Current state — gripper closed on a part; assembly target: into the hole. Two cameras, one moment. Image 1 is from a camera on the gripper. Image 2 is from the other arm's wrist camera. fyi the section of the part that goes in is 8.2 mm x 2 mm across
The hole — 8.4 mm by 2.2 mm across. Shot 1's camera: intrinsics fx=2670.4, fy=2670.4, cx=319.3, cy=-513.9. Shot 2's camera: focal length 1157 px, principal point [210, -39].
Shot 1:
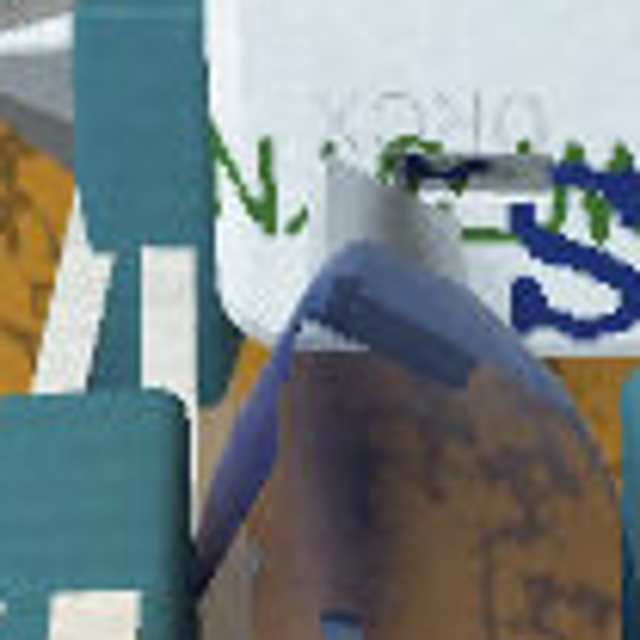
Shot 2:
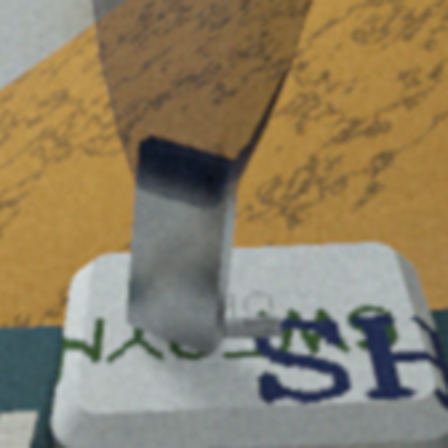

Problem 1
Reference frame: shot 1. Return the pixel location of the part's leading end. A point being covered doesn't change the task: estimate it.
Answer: [384, 199]
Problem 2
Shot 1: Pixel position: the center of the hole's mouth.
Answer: [473, 177]
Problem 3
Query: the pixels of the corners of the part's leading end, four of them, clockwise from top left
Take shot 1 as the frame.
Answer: [327, 153], [456, 215], [440, 245], [311, 182]
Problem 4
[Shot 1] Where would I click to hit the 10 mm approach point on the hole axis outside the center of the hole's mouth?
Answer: [463, 268]
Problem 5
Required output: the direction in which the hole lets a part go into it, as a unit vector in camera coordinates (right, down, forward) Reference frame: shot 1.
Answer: [0.10, -0.20, 0.97]
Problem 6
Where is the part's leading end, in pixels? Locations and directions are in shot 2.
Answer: [173, 334]
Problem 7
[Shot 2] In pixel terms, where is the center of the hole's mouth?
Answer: [230, 328]
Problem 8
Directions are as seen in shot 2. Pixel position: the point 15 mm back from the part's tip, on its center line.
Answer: [187, 171]
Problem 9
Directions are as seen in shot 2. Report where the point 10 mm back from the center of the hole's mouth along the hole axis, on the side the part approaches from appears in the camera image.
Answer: [228, 226]
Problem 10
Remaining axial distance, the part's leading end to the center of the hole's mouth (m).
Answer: 0.0005 m
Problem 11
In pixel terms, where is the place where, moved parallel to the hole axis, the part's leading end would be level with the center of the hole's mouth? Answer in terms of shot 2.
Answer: [174, 339]
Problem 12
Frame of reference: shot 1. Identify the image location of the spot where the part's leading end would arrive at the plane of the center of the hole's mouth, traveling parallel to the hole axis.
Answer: [384, 195]
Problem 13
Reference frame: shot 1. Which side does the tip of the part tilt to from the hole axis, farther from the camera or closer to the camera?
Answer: farther
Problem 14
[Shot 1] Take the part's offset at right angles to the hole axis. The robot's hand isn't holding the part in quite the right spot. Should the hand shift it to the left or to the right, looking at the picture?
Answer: It should shift it to the right.
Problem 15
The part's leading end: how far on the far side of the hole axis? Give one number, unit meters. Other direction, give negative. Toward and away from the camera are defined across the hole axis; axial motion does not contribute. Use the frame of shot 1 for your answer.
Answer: 0.0019
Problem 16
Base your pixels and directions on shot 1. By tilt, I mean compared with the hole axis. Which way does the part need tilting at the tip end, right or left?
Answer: Right
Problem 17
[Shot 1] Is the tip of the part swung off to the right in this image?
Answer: No.
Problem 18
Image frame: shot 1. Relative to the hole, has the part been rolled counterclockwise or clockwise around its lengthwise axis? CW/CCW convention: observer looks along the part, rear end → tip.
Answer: clockwise
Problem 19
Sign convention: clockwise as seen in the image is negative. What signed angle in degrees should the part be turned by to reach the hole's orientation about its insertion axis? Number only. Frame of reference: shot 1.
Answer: 28.9
